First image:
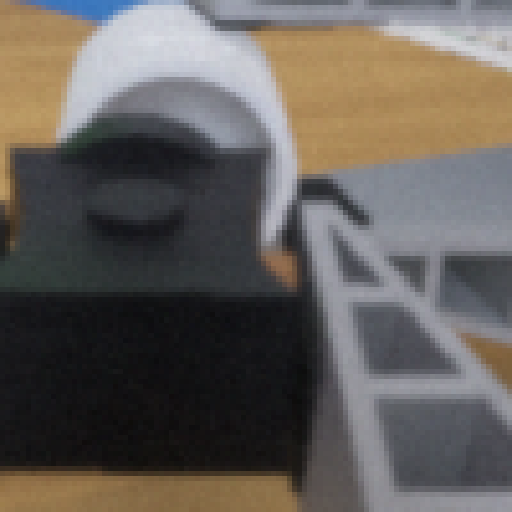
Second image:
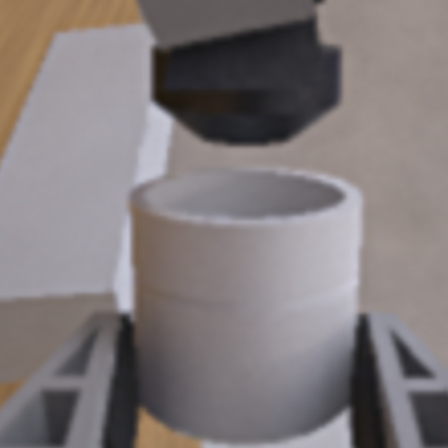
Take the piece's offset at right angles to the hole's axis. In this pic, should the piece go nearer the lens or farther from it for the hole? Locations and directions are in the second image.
Nearer
